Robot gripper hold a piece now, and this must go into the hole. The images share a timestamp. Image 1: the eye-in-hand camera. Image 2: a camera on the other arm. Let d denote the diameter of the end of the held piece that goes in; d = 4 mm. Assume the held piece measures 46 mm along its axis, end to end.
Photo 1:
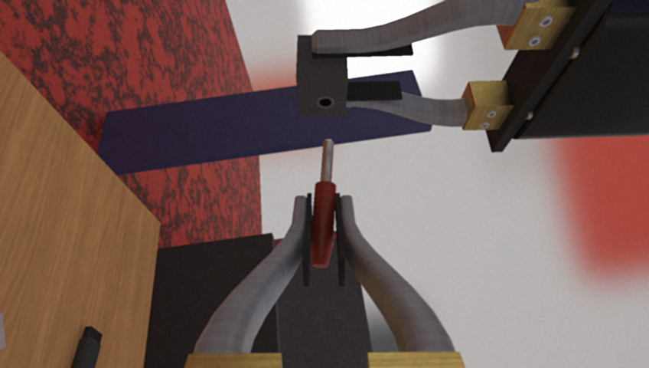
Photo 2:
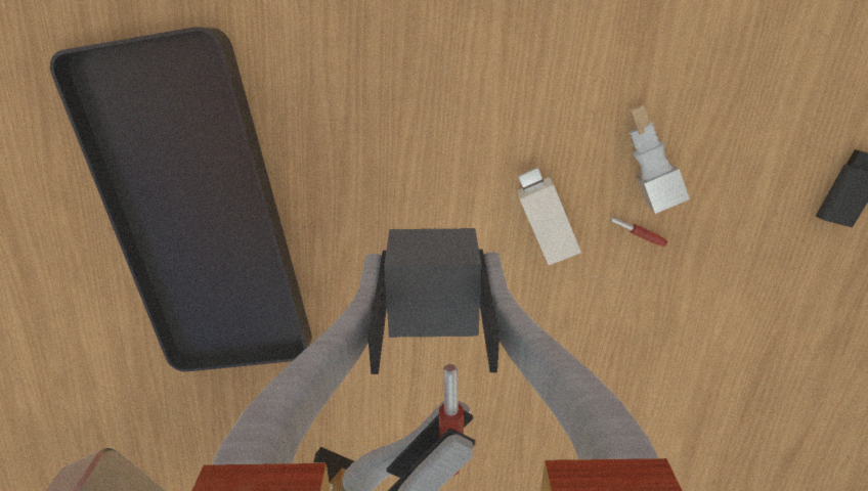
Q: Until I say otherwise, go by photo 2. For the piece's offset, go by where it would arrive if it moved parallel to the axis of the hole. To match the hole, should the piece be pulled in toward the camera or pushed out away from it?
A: Pushed out
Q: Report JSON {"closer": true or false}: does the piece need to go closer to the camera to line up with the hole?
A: {"closer": false}
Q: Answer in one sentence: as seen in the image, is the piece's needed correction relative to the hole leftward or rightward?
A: Its needed correction is leftward.
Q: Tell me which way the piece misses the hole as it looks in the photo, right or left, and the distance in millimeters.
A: Right, 2.1 millimeters
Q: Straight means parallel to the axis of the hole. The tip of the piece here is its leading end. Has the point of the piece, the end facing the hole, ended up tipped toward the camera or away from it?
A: Toward the camera
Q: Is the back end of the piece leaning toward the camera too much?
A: No
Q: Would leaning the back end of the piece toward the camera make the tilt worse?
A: No
